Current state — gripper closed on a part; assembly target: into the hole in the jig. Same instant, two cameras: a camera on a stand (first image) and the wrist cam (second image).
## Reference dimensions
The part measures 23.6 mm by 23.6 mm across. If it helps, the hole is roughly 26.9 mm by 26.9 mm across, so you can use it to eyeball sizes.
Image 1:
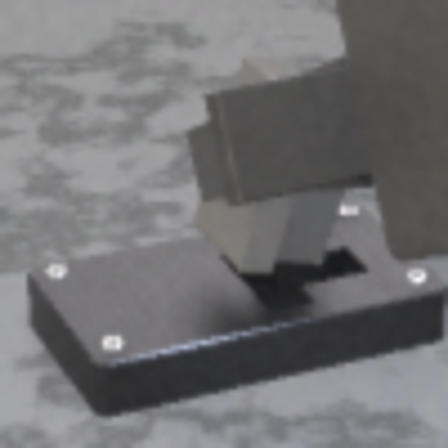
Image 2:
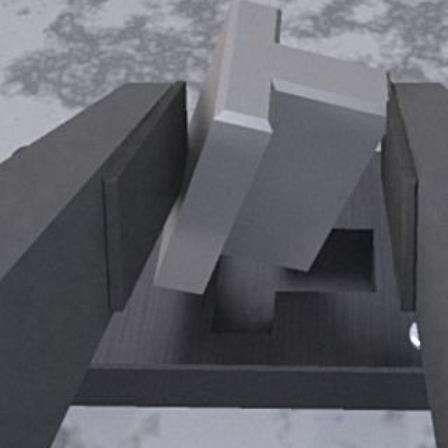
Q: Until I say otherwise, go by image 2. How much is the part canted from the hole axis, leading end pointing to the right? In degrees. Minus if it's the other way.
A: -18
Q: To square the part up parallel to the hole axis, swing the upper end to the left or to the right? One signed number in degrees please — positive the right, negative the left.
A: -18
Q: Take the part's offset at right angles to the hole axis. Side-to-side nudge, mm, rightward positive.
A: 9.1 mm
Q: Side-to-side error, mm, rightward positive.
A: -9.1 mm
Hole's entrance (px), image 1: (301, 270)
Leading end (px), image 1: (263, 253)
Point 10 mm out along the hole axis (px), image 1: (302, 229)
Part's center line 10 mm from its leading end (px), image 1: (277, 210)
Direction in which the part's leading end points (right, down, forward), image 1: [-0.29, 0.89, 0.36]
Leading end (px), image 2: (236, 237)
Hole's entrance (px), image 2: (294, 258)
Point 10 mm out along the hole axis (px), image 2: (293, 222)
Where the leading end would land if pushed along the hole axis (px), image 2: (239, 259)
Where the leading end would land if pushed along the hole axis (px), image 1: (262, 279)
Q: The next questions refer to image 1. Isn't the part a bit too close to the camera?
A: Yes
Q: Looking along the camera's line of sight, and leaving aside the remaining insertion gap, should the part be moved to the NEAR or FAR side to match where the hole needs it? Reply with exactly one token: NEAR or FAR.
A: FAR
